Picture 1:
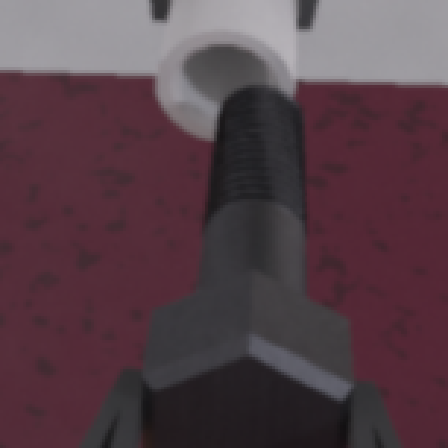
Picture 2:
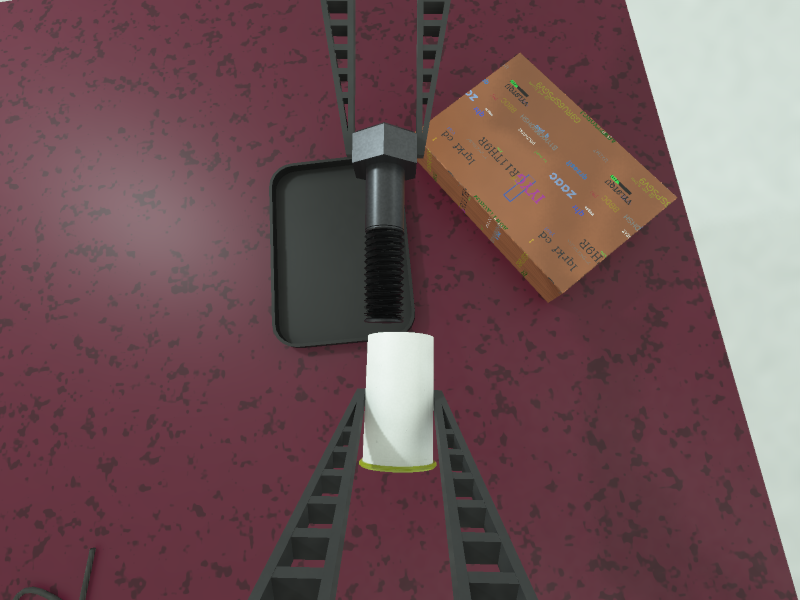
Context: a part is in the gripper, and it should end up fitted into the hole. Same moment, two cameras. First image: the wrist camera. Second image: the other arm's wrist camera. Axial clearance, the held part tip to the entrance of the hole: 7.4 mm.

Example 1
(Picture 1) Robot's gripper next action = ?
Tilt the part's tail end 8° to the far side, pivoting on its tip. Shift the part 8.5 mm left and 2.5 mm to the near side. Then slide it straight in.
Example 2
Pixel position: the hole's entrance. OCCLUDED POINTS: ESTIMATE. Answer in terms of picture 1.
(224, 88)
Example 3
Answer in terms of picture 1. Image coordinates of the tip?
(260, 121)
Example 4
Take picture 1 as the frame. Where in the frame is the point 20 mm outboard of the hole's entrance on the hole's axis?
(217, 145)
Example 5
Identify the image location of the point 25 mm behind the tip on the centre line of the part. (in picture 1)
(257, 183)
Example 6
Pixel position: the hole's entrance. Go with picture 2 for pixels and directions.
(400, 337)
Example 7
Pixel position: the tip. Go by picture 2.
(383, 322)
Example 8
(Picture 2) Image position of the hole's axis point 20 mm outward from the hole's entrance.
(401, 296)
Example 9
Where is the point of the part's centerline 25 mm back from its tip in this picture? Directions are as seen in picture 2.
(384, 271)
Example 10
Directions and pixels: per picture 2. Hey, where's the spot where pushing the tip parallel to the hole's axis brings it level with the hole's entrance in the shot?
(383, 337)
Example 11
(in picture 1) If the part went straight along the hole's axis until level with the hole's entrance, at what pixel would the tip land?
(261, 101)
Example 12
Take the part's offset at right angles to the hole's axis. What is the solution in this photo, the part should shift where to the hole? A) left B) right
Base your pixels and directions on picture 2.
B
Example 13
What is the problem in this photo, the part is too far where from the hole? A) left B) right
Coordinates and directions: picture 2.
A
